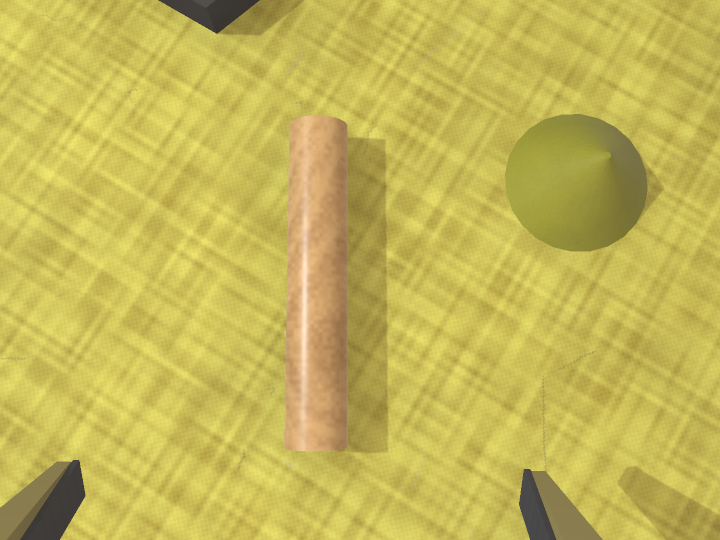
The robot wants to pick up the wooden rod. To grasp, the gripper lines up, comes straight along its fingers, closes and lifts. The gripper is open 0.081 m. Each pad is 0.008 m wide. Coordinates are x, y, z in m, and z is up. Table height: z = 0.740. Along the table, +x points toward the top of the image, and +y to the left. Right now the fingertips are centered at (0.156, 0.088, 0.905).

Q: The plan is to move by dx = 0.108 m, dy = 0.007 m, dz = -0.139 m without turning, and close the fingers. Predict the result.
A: It slips out as the fingers close.

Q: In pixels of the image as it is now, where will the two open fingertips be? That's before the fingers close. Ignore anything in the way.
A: (221, 158) and (411, 162)

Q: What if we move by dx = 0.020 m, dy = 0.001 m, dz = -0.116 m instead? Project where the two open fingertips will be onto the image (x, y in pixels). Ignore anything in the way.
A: (217, 366) and (436, 370)

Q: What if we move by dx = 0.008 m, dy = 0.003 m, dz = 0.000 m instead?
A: (68, 435) and (502, 444)

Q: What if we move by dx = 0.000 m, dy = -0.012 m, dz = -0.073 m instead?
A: (227, 434) and (498, 440)
